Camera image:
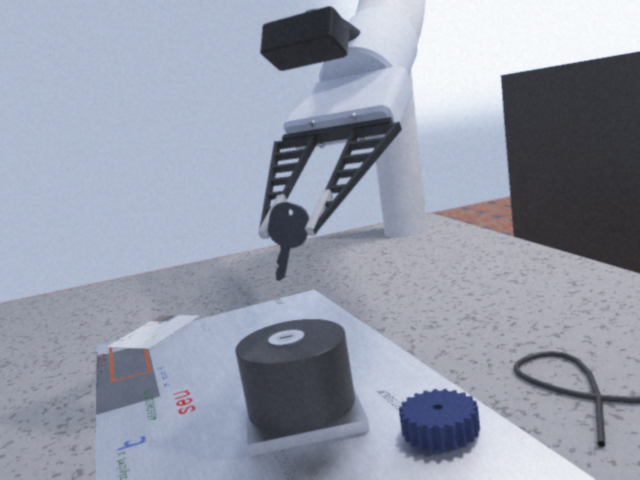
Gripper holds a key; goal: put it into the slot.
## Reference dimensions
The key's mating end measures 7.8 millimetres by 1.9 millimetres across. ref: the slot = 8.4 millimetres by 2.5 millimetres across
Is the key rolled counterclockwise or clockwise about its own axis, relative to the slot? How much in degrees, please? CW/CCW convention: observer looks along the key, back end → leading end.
Hard to tell from this view: somewhere between 52.0 degrees clockwise and 13.0 degrees clockwise. A closer look or another angle would help.
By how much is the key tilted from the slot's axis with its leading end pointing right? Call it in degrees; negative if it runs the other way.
-19.5
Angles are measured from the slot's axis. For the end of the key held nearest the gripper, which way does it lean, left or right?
right
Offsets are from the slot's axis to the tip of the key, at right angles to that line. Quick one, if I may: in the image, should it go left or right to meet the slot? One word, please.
left
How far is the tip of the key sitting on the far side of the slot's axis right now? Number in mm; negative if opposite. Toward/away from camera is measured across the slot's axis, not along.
1.0
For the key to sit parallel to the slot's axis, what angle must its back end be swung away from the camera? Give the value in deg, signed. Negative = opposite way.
2.2
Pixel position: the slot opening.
(286, 337)
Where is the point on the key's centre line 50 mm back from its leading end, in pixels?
(292, 205)
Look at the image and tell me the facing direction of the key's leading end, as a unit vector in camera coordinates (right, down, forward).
[-0.18, 0.96, 0.23]
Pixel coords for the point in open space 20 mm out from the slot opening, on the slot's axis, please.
(281, 308)
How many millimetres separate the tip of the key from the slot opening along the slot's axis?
38.8 mm
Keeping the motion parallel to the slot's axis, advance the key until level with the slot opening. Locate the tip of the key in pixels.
(288, 336)
